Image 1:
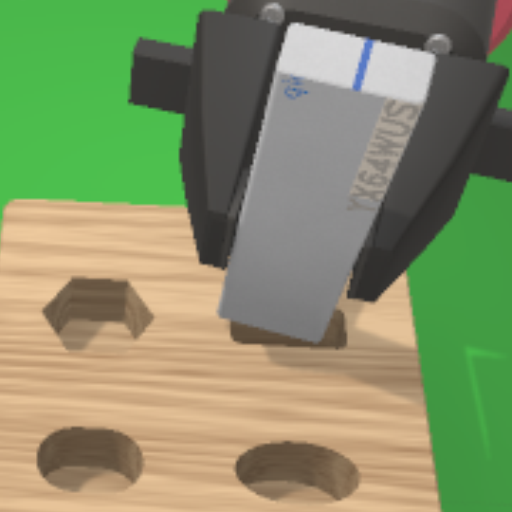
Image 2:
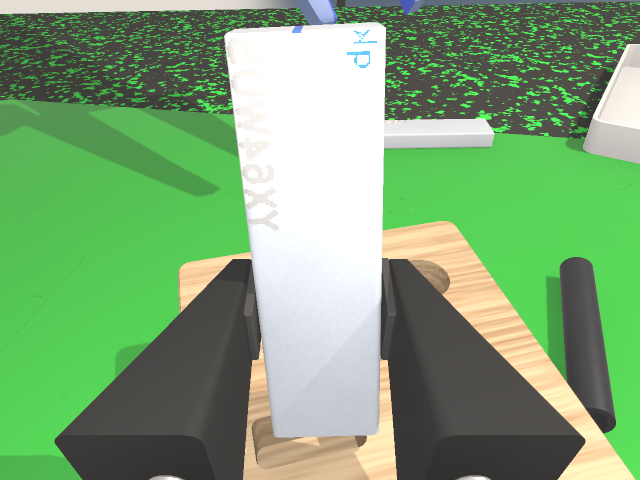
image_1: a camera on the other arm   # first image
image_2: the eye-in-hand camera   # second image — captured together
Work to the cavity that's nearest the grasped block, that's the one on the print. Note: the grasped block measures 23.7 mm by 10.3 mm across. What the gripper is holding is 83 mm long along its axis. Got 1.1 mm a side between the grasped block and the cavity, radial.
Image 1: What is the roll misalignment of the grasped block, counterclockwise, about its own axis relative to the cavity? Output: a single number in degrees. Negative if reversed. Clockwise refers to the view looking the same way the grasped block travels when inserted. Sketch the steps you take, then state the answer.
Across its tip, its midline runs from (221, 297) to (325, 324)
Matched to the cavity, that would run from (219, 308) to (326, 313)
So it's rolled about 14° clockwise
Answer: -14

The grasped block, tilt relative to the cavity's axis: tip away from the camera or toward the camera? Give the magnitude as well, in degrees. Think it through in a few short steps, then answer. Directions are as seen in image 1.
If it were straight, the grasped block would be seen about 43° from end-on
It's seen about 29° from end-on
Its tail end leans 43 - 29 = 14° toward the camera, so its tip points away from the camera
Answer: Away, 14°

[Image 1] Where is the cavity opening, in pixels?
(287, 325)

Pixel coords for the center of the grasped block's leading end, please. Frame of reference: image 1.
(272, 311)

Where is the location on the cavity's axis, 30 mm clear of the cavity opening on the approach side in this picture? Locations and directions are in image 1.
(314, 227)

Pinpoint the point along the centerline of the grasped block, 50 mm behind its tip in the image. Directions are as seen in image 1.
(316, 182)

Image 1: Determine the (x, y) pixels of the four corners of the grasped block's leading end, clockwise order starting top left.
(226, 278), (330, 305), (320, 344), (215, 317)

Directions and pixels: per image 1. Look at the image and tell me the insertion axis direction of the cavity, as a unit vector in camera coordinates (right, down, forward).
[0.01, 0.57, 0.82]

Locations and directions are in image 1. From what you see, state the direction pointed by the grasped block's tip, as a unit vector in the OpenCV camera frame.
[0.04, 0.36, 0.93]

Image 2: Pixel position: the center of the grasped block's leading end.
(325, 419)

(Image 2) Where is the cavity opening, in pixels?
(308, 432)

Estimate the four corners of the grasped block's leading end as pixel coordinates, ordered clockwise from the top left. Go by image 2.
(276, 403), (375, 401), (379, 436), (272, 438)

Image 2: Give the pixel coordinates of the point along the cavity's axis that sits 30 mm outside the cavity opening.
(306, 356)

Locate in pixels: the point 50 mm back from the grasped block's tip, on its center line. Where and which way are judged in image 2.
(315, 223)

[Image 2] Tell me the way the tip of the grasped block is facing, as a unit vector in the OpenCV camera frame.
[0.04, 0.89, 0.46]

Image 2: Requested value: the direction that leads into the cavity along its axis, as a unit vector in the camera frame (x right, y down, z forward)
[0.00, 0.75, 0.66]

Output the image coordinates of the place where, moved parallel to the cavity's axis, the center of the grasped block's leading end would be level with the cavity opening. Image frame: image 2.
(325, 428)

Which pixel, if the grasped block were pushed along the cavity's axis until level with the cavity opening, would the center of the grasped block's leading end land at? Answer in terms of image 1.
(269, 324)

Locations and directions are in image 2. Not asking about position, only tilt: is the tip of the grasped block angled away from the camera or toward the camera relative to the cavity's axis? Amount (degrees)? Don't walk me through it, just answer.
Toward, 14°

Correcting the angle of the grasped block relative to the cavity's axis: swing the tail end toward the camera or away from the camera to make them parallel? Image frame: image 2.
Toward
